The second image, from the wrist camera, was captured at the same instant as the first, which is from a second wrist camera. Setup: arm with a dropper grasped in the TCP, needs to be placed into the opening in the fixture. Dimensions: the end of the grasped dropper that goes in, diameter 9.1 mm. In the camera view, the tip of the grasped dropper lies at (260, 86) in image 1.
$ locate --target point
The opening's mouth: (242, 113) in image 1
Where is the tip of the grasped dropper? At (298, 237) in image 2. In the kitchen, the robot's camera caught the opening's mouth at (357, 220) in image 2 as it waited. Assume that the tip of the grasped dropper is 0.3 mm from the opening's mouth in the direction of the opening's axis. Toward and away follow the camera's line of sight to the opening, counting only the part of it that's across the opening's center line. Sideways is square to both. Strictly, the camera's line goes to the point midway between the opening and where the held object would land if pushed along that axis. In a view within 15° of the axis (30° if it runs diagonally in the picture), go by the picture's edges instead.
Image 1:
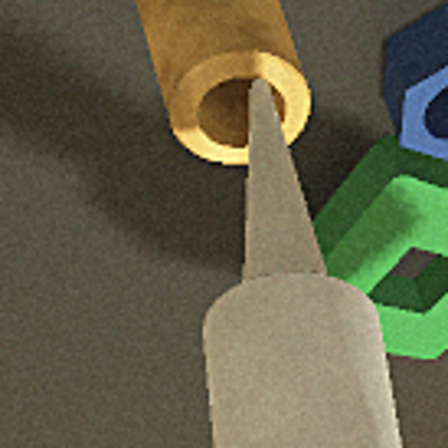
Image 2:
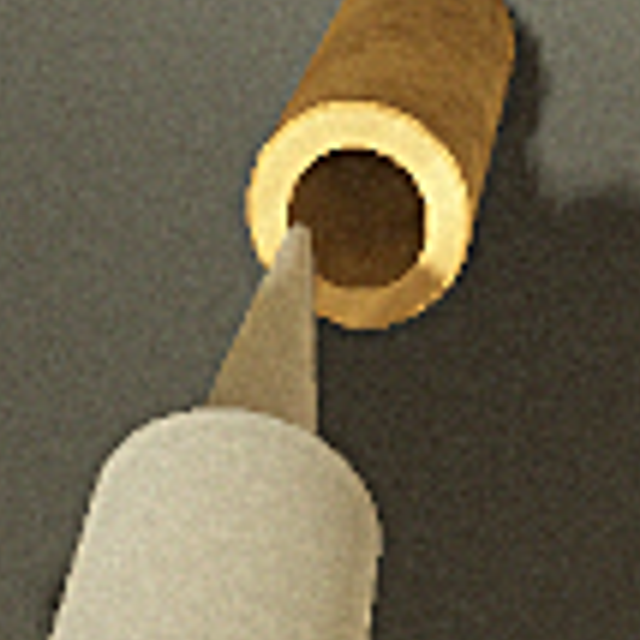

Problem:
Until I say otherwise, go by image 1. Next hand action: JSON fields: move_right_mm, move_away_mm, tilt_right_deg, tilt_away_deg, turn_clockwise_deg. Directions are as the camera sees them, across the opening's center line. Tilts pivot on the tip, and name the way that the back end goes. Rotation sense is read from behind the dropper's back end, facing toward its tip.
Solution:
{"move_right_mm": -2.7, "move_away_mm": 3.2, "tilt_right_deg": 7, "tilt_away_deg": 6, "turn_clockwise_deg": 0}
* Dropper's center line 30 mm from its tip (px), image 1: (292, 325)
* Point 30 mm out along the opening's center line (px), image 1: (316, 357)
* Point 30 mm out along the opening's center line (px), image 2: (278, 426)
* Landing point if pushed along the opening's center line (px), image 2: (299, 236)
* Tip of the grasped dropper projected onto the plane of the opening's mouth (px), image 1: (259, 83)
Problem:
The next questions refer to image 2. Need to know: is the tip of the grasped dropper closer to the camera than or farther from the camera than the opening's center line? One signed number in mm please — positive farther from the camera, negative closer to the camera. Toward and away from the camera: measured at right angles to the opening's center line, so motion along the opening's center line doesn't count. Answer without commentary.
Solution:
3
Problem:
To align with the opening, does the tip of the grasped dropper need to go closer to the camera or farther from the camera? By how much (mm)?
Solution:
Closer, 3 mm
